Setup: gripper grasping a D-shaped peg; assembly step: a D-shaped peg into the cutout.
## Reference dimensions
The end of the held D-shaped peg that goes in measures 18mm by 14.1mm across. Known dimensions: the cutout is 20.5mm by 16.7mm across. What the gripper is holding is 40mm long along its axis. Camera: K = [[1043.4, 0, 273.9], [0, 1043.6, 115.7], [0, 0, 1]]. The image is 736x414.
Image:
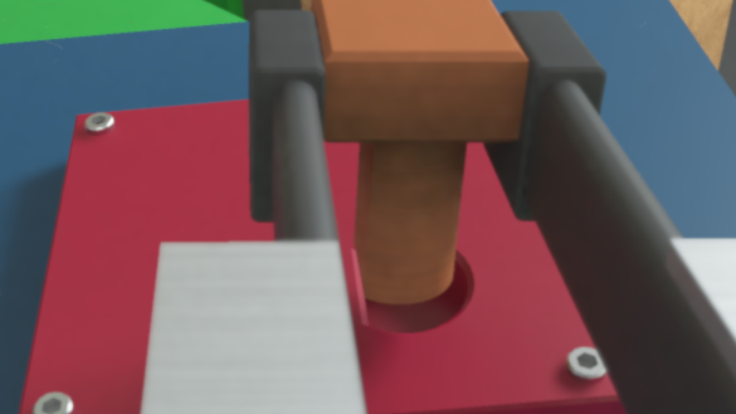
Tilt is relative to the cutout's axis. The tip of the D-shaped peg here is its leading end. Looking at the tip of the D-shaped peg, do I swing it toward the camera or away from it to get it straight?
Away

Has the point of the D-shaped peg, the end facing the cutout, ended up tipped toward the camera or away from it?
Toward the camera

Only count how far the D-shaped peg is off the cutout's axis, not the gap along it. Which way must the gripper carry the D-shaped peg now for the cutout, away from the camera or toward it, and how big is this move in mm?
Away from the camera, 5.5 mm.

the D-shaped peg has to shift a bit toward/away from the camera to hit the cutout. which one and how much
away, 5.5 mm

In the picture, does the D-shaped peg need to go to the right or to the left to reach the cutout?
It needs to go to the right.

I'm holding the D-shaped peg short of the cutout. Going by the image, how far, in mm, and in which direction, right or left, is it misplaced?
1.5 mm, left

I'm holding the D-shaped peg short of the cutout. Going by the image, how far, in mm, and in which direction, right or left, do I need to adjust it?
1.5 mm, right

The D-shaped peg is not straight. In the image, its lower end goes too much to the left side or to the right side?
left
